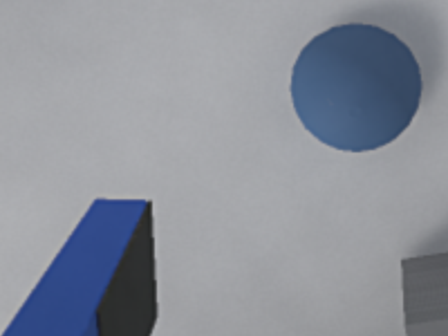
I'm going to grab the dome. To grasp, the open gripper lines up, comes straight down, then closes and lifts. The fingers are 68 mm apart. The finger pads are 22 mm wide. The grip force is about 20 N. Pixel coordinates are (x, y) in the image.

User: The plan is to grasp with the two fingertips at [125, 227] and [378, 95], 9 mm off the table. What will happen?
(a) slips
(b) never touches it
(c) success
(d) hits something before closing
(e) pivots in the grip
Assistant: d
